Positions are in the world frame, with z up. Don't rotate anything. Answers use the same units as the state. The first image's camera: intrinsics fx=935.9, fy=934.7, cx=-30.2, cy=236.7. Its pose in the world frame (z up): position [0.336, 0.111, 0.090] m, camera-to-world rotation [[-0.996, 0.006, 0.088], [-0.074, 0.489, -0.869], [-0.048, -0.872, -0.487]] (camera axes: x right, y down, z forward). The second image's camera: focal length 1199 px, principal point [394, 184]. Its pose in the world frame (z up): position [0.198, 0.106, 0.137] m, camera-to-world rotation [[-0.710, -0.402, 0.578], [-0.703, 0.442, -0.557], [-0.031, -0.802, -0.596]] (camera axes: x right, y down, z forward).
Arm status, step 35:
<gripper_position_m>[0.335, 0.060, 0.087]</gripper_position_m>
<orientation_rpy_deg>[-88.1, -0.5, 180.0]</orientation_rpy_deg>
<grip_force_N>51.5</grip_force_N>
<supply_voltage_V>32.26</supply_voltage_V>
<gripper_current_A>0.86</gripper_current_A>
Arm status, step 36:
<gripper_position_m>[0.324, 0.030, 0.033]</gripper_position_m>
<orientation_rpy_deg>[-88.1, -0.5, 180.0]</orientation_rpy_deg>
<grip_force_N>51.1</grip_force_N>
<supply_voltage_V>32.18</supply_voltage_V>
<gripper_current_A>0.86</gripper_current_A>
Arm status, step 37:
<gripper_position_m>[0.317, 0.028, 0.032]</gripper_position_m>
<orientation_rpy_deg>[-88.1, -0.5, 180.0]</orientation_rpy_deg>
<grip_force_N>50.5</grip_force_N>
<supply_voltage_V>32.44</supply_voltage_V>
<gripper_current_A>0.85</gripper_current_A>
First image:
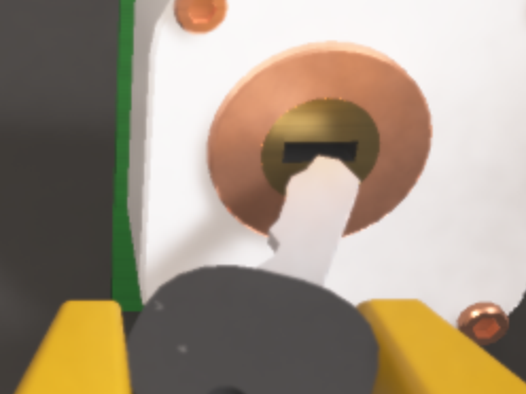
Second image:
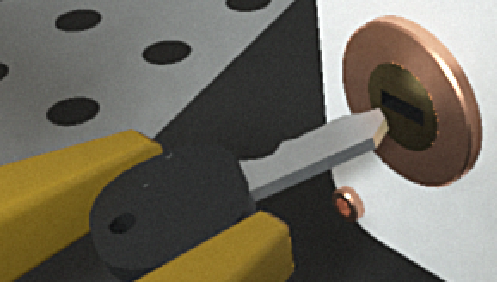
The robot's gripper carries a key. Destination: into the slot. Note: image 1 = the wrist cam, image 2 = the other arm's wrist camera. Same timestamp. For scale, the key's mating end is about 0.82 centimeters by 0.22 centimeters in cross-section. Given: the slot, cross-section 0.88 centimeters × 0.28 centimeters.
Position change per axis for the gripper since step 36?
[-0.007, -0.002, -0.001]
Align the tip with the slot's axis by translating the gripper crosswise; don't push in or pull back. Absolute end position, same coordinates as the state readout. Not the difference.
[0.317, 0.028, 0.032]
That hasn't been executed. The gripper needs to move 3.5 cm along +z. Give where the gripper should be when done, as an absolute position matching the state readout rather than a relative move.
[0.317, 0.028, 0.067]
